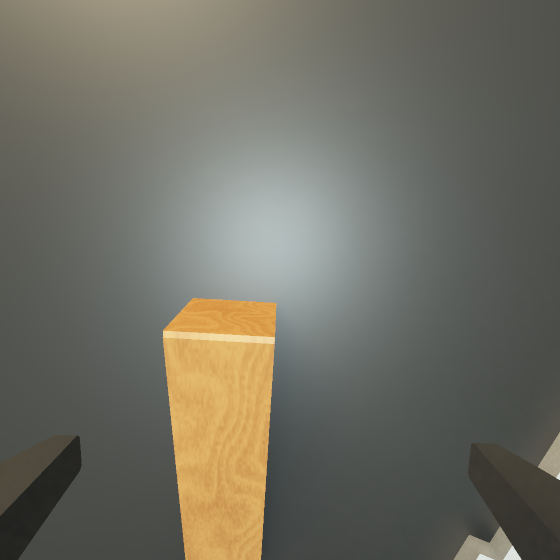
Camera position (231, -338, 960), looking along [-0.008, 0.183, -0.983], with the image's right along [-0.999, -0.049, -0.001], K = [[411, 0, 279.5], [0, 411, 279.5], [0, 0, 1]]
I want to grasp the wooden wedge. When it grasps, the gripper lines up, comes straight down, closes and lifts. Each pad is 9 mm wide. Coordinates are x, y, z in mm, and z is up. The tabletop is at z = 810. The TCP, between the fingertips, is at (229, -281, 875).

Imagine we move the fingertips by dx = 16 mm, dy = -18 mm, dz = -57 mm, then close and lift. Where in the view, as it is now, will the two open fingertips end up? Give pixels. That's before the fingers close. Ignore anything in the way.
(108, 307) and (359, 312)

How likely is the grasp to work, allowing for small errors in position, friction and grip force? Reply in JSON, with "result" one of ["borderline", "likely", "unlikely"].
{"result": "likely"}

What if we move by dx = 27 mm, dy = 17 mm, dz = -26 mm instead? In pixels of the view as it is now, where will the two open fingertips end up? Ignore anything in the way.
(32, 447) and (331, 452)
